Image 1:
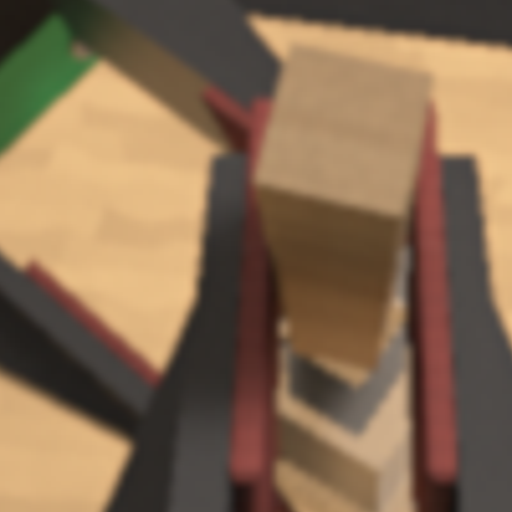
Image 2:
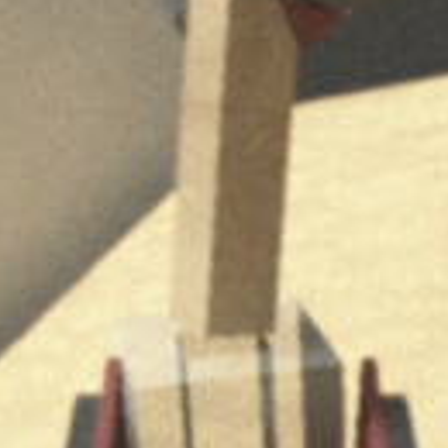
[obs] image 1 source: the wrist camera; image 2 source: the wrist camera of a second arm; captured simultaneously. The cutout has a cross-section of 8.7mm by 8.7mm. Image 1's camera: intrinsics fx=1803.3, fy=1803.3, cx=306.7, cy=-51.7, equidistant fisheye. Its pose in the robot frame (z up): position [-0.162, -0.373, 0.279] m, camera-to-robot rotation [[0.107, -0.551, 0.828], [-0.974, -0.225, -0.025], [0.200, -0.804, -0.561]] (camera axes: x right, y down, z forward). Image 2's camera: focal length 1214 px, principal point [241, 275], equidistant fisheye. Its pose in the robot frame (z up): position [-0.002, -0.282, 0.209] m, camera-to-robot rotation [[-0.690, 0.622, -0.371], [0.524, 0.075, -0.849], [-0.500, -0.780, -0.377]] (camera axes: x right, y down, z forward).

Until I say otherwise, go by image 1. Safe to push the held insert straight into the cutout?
Not yet. Swing the held insert's back end 10° away from the viewer, pivoting on its tip. Turn it 19° clockwise, as seen from its back end. Then push it straight in.

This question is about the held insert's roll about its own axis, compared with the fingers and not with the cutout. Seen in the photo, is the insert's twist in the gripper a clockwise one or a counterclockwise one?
It's a clockwise twist.

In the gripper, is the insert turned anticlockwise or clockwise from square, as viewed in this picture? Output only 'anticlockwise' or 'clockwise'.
clockwise
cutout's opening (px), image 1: [345, 326]
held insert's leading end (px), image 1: [344, 320]
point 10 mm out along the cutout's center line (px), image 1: [345, 291]
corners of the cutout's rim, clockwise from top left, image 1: [331, 267], [409, 312], [360, 387], [281, 340]
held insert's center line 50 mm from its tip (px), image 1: [344, 213]
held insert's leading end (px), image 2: [221, 327]
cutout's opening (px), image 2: [222, 339]
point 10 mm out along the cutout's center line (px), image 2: [216, 246]
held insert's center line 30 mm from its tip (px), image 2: [242, 33]
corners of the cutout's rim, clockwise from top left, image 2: [175, 330], [255, 321], [272, 349], [186, 359]
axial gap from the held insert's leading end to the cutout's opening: 0.001 m
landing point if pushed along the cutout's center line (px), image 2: [222, 340]
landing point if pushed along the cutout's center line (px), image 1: [344, 325]
